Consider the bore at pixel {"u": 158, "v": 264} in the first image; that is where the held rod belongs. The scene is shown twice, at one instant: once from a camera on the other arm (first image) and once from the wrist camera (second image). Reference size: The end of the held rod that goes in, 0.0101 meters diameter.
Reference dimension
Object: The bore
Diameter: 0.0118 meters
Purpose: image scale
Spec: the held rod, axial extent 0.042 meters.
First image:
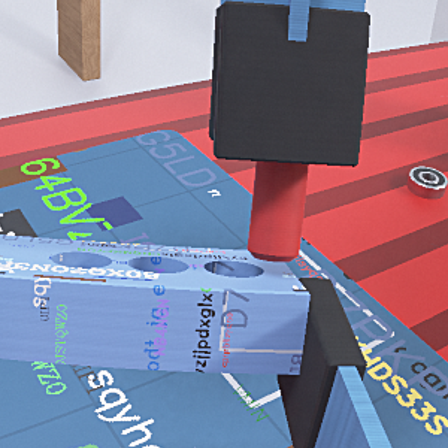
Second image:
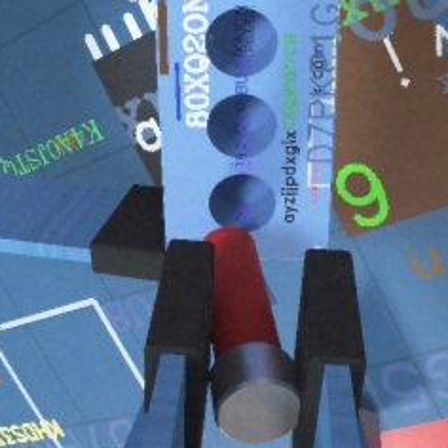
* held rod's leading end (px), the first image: x=272, y=258
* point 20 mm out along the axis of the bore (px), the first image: x=165, y=161
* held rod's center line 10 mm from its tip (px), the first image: x=278, y=206
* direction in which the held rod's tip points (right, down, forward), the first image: [-0.09, 1.00, 0.03]
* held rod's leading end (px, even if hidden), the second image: x=226, y=246
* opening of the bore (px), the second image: x=241, y=126
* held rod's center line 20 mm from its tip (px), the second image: x=240, y=316
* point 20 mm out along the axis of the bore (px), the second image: x=245, y=182
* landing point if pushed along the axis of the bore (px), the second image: x=226, y=237
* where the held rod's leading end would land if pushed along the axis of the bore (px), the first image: x=270, y=274
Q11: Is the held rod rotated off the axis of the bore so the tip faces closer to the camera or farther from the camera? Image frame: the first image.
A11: closer
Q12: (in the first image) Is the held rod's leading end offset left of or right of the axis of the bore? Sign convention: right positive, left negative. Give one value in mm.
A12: +21.7
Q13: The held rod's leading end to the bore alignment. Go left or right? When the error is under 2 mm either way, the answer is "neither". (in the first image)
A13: left
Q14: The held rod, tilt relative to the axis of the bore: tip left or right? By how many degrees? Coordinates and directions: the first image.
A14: 1 degree left
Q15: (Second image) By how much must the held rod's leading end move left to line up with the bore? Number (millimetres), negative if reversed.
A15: -3.3
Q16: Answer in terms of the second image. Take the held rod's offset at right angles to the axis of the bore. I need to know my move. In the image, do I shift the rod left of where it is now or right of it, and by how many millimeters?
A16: Right of it, 3.3 mm
